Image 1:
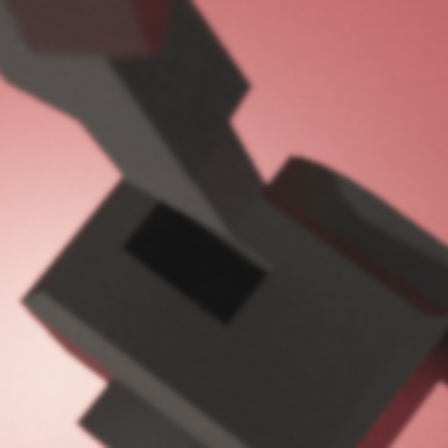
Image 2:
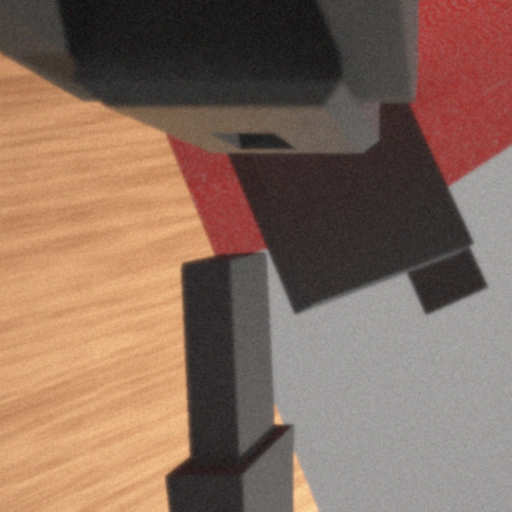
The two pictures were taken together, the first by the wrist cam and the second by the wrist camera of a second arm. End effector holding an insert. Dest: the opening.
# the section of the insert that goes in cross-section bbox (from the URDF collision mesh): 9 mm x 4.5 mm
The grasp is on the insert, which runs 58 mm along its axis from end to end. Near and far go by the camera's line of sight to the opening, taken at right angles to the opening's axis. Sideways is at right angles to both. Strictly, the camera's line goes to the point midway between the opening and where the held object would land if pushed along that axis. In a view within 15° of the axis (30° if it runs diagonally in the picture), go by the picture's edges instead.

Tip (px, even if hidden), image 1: [196, 183]
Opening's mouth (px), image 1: [197, 257]
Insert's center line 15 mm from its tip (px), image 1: [139, 101]
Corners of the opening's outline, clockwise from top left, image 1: [168, 189], [274, 266], [226, 327], [120, 248]
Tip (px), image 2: [226, 256]
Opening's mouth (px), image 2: [256, 141]
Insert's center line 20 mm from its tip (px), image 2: [236, 474]
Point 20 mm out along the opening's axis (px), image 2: [250, 360]
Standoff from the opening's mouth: 11 mm
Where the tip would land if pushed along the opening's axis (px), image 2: [229, 142]
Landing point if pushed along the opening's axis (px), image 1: [215, 229]

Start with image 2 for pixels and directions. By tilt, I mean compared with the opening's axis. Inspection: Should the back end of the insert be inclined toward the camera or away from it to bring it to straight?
The back end should be inclined 4° toward the camera.

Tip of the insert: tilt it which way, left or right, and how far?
4° to the right

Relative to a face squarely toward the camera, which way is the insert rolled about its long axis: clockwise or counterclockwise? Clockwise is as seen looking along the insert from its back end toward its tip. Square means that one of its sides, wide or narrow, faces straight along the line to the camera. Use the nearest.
Counterclockwise

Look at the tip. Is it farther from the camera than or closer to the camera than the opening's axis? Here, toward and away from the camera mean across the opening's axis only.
Farther

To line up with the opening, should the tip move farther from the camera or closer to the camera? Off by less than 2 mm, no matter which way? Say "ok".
ok

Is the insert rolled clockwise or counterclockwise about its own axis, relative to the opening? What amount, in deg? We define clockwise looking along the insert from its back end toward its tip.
Counterclockwise, 6°

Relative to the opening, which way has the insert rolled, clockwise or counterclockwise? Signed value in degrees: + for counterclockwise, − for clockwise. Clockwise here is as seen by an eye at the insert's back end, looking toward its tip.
+6
